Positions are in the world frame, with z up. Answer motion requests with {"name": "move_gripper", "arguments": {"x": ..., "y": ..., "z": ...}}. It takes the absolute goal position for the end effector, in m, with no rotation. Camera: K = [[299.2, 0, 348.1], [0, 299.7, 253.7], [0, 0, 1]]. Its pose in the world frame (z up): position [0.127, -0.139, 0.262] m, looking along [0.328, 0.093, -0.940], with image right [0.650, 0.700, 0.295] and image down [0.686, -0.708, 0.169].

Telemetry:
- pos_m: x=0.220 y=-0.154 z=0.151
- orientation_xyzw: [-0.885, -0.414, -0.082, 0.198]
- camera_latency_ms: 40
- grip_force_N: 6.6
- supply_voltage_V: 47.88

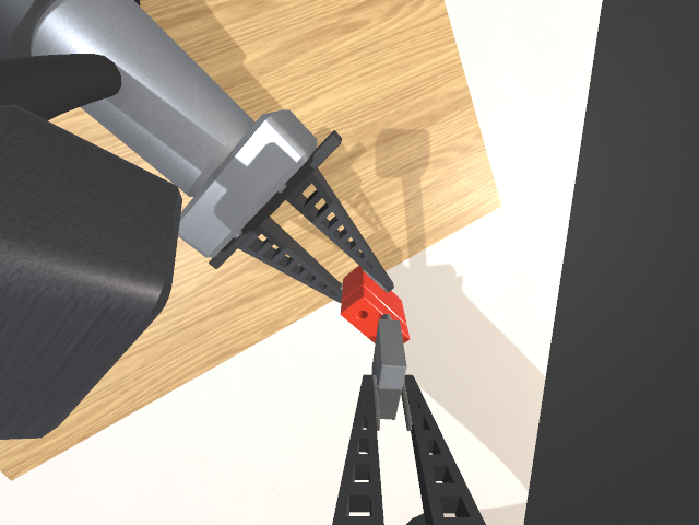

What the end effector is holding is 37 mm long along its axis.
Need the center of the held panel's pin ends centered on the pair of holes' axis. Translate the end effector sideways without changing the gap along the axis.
{"name": "move_gripper", "arguments": {"x": 0.217, "y": -0.156, "z": 0.150}}
